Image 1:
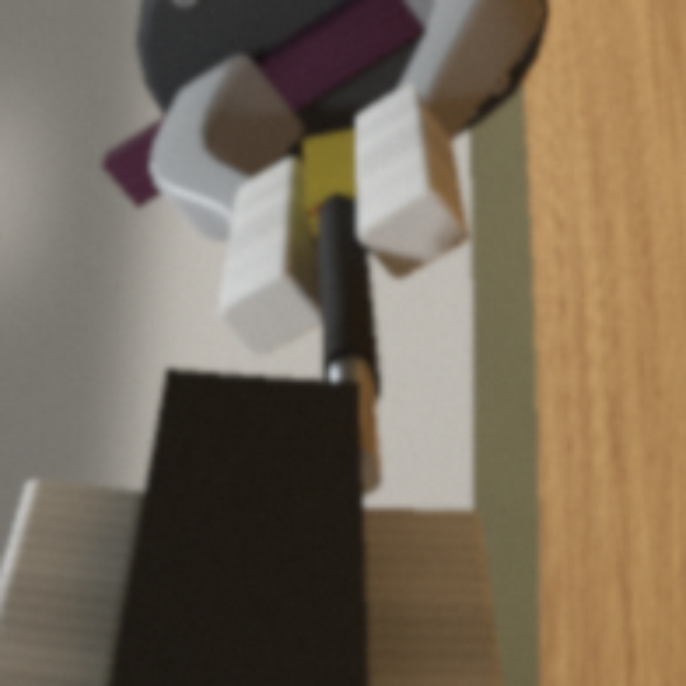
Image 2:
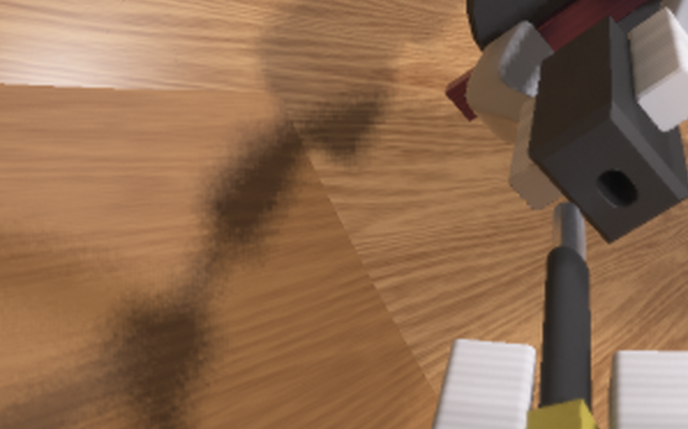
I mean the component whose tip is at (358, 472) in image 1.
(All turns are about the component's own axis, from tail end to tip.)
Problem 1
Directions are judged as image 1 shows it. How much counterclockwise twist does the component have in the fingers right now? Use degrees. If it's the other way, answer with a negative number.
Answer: -23
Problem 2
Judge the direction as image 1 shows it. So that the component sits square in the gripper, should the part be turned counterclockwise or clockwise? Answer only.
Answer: counterclockwise
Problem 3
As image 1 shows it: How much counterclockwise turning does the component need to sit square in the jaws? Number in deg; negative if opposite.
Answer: +23
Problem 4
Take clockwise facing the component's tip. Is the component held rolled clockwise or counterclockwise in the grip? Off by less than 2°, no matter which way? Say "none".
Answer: clockwise
